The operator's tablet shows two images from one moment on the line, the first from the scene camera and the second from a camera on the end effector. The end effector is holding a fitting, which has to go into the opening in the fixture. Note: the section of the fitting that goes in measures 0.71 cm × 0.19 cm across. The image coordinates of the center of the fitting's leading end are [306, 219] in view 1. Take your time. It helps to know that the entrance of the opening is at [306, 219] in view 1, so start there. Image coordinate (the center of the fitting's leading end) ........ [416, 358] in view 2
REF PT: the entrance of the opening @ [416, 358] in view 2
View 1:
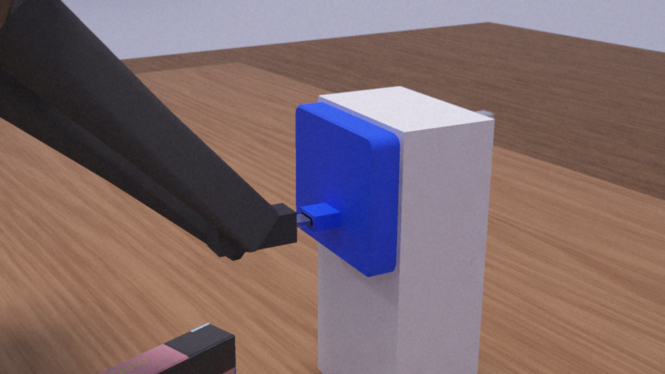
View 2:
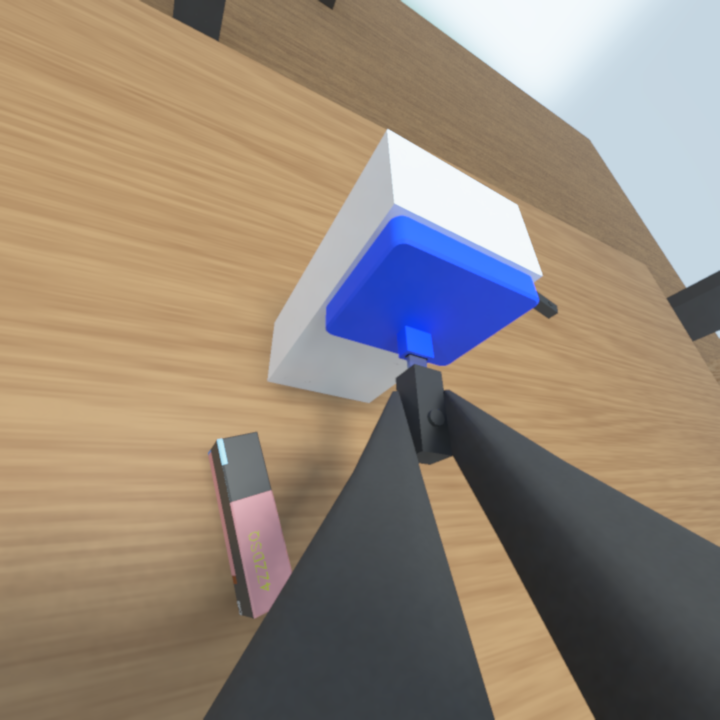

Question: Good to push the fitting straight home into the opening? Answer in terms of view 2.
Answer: Yes. It's lined up and straight, so slide it straight in.

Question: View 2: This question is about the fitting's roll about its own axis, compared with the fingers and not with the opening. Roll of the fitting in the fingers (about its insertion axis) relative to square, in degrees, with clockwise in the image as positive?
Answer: 30°

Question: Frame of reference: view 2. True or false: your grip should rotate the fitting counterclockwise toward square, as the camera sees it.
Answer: True
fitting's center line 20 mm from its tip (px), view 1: [250, 229]
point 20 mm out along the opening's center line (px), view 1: [251, 229]
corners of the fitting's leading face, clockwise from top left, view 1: [301, 213], [311, 220], [311, 225], [301, 218]
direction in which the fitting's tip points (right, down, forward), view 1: [0.88, -0.15, 0.45]
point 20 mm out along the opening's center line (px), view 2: [422, 415]
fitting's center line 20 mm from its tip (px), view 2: [422, 415]
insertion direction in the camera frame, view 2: [-0.02, -0.86, 0.51]
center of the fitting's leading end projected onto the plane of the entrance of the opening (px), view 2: [416, 358]
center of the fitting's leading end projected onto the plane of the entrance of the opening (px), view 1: [306, 219]
